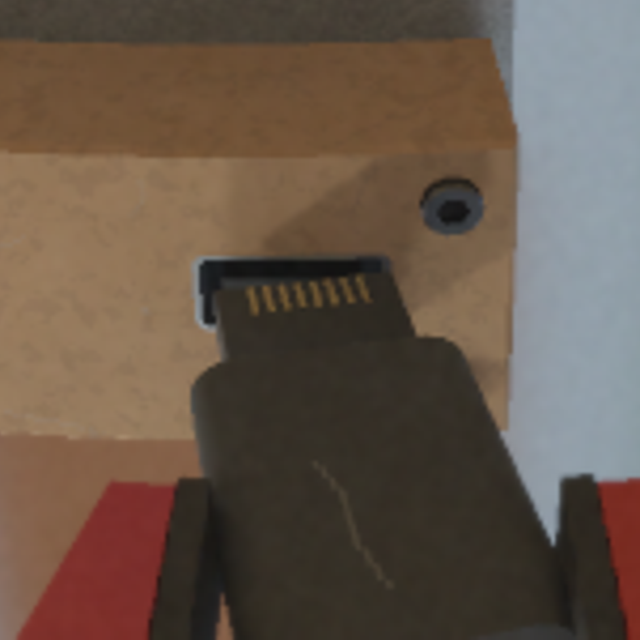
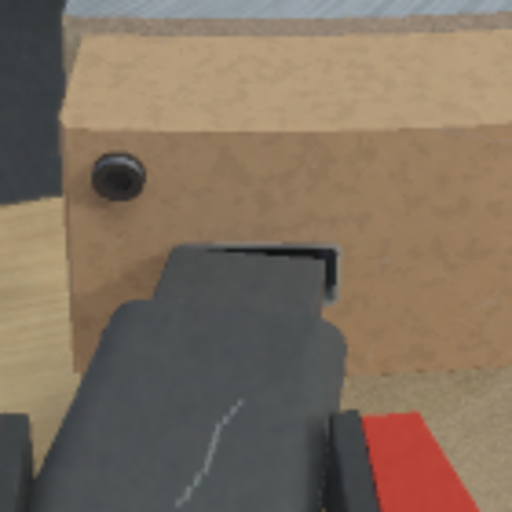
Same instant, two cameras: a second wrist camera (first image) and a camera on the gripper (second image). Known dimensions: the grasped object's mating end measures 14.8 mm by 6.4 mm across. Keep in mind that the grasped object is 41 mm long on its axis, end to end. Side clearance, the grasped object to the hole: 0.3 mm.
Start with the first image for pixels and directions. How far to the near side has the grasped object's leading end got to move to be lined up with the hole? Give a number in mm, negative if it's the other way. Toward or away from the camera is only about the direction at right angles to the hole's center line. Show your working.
The first image: tip at (304, 309), hole at (292, 293)
The second image: tip at (247, 278), hole at (257, 276)
Let g be the gap along the axis, d the offset away from the first image's camera, and s the offset to the right in the first image
s ≈ 1.0 mm
In the first image it looks 1.4 mm out along the axis: 0.59 g + 0.81 d - 0.01 s = 1.4
In the second image it looks 0.2 mm out along the axis: 0.6 g - 0.8 d - 0.05 s = 0.2
Solving: g = 1.4 mm, d = 0.7 mm
=> +0.7

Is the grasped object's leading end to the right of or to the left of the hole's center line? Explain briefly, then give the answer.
Tip at (304, 309), hole at (292, 293)
Gap along the axis ≈ 1.3 mm
Pushed straight in, it lands at (304, 300)
Its miss has a component of 11.6 px right
Scale that way ≈ 12.06 px/mm
Offset = 11.6 / 12.06 = 1.0 mm
=> Right

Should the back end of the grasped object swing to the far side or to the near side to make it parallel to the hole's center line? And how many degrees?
Near side, 1 degree

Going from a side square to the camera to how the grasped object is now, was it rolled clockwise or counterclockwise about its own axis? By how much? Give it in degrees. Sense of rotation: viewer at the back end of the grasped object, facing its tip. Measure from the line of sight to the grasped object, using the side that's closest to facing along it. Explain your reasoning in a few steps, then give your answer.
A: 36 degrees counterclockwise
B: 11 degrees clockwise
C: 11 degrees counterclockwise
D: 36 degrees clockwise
Across its tip, its midline runs from (215, 318) to (392, 298)
Square to the camera, that would run from (217, 331) to (390, 286)
So it's rolled about 11° clockwise
=> B
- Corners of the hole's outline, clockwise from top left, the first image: (197, 260), (385, 257), (385, 323), (202, 325)
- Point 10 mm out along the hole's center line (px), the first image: (292, 365)
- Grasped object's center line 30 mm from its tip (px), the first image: (383, 562)
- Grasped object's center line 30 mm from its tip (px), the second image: (183, 487)
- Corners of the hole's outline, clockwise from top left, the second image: (177, 247), (337, 247), (334, 302), (178, 302)
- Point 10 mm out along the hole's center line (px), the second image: (258, 338)
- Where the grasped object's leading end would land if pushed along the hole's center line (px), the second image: (247, 270)
